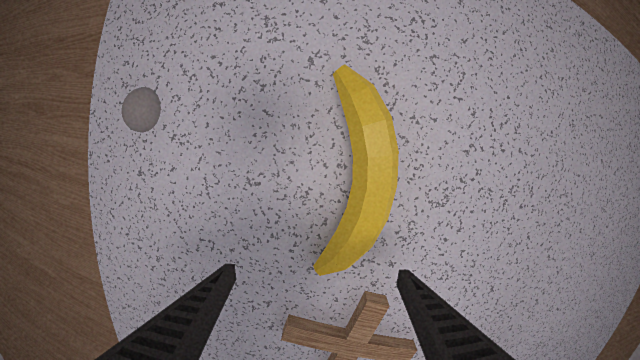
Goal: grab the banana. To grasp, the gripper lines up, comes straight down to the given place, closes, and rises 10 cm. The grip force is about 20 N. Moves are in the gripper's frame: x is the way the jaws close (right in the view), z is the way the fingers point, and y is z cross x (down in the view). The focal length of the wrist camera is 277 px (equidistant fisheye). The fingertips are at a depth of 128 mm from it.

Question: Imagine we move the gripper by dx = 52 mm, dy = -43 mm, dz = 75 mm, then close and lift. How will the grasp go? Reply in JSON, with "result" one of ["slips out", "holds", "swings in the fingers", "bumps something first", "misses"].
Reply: {"result": "holds"}

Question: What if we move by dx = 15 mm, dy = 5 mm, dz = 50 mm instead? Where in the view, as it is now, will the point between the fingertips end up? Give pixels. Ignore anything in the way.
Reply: (339, 242)

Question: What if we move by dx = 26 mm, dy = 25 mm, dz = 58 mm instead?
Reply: (353, 263)

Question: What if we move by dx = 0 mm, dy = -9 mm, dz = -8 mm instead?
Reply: (316, 271)

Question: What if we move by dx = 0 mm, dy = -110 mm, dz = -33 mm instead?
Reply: (325, 2)
